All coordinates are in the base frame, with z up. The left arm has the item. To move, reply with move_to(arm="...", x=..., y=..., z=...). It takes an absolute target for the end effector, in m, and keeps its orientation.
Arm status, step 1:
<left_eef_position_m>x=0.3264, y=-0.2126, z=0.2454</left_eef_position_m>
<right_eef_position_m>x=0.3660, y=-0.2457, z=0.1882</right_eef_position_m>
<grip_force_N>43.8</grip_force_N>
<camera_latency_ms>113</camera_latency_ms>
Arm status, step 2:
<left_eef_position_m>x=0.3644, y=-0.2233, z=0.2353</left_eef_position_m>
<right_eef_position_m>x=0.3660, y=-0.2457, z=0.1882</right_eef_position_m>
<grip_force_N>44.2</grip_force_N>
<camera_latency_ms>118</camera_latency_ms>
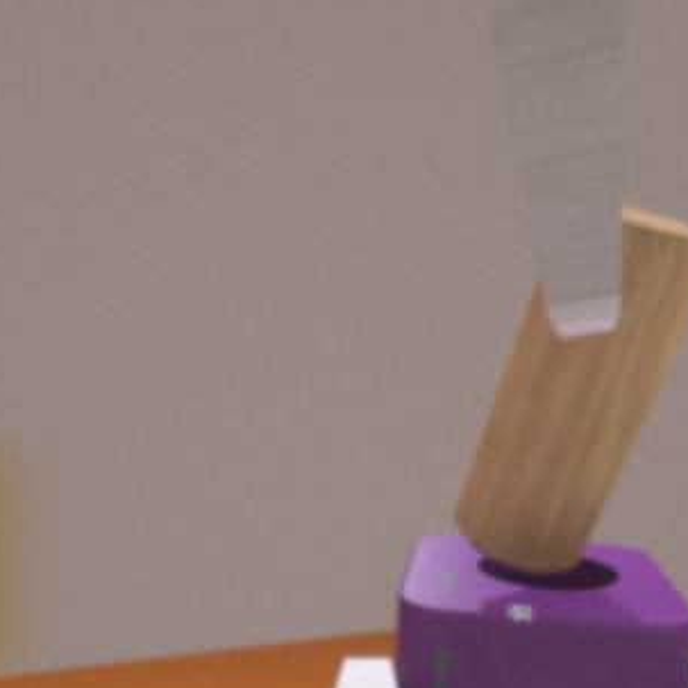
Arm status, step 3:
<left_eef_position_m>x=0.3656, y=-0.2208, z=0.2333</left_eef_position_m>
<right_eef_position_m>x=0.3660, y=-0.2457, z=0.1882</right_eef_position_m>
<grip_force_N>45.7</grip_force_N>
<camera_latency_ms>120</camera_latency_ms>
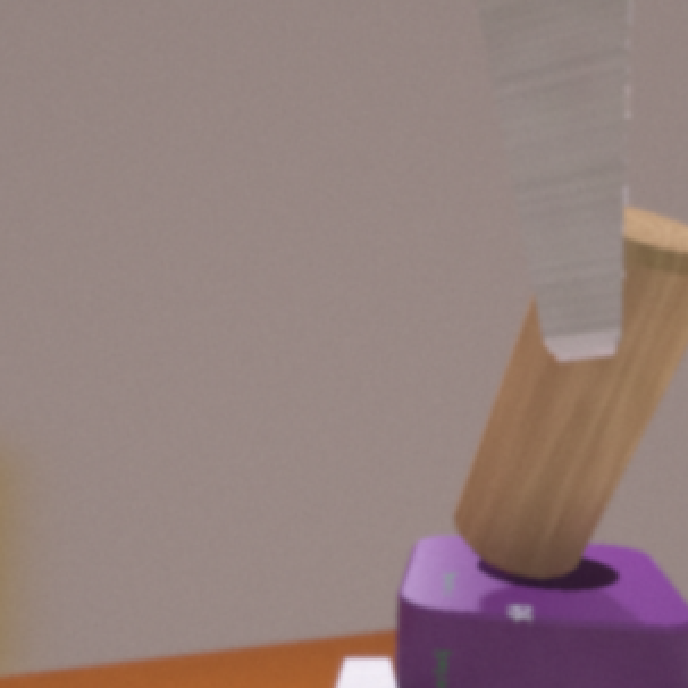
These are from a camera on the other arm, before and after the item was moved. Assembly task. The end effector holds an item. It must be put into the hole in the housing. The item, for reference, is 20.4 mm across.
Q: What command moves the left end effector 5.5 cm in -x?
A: move_to(arm="left", x=0.3106, y=-0.2208, z=0.2333)
